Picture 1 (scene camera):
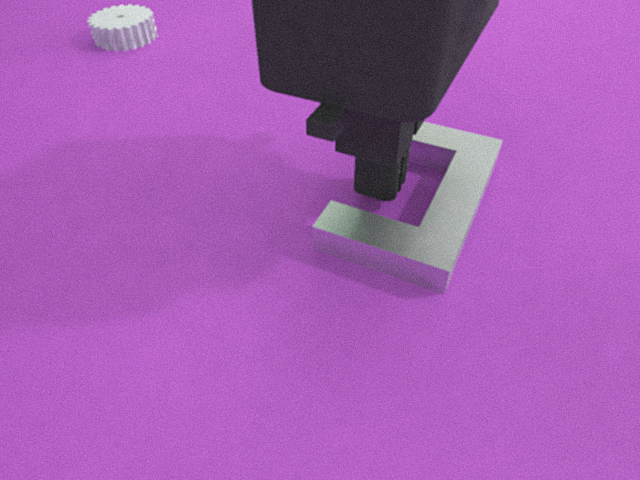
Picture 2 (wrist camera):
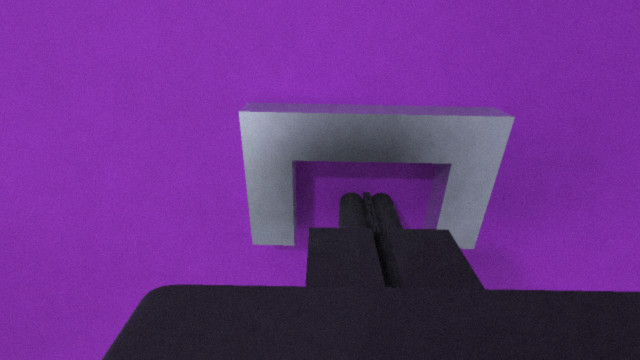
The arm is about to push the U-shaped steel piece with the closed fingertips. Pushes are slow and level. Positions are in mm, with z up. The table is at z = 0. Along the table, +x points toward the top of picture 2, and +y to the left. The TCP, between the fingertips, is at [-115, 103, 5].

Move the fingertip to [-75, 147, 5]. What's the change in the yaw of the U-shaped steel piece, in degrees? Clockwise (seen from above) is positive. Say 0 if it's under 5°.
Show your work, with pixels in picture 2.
The push goes from [364, 212] to [245, 115].
In picture 2, it goes mostly left.
The center of mass is at [368, 164].
The push's line passes below the center of mass.
Pushing left, below the center of mass, turns it clockwise.
Answer: 23

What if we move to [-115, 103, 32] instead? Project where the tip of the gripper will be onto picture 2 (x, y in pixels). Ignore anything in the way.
[374, 257]
